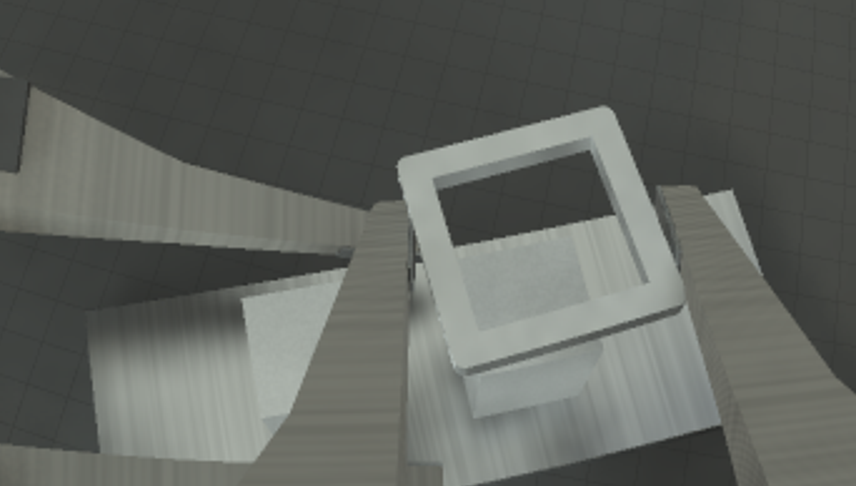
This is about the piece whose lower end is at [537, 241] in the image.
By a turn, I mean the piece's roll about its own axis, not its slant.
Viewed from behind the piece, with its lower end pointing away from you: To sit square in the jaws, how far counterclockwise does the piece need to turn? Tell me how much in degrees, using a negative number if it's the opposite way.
-13
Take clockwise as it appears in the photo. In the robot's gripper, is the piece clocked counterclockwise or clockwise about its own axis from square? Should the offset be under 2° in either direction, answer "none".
counterclockwise
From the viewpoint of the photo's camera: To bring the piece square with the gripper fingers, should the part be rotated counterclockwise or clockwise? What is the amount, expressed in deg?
13° clockwise
